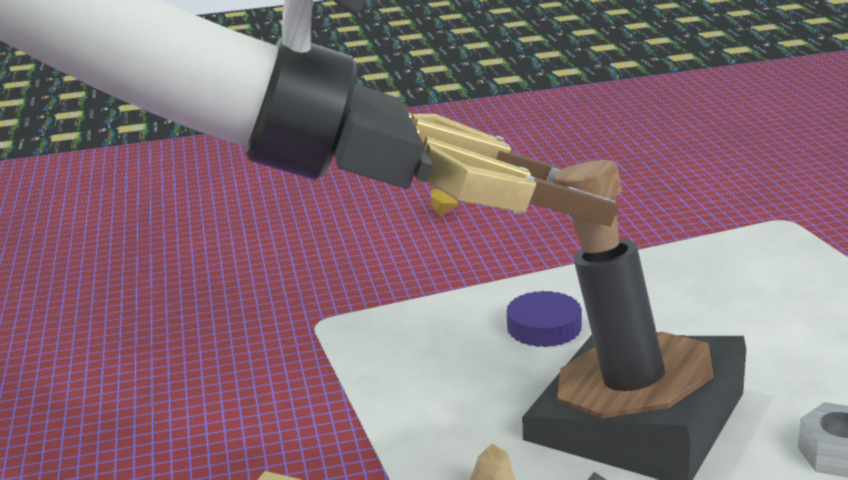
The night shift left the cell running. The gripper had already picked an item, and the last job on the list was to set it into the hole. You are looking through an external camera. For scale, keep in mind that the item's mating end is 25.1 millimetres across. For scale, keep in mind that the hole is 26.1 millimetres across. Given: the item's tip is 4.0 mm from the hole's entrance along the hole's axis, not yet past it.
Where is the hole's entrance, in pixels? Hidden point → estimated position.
[605, 252]
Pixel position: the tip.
[600, 246]
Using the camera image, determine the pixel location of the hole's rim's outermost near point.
[607, 260]
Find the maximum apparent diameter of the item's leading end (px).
37 px
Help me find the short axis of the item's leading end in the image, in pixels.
11 px
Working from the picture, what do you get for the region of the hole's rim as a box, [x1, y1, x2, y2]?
[581, 242, 628, 262]
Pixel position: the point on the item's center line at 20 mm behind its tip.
[593, 212]
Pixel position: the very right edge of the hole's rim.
[628, 246]
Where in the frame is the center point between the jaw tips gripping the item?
[602, 202]
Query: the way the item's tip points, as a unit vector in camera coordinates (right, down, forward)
[0.24, 0.93, 0.26]
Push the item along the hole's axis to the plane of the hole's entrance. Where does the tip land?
[602, 252]
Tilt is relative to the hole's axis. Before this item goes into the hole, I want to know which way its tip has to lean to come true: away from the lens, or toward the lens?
Away from the lens
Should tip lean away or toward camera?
away
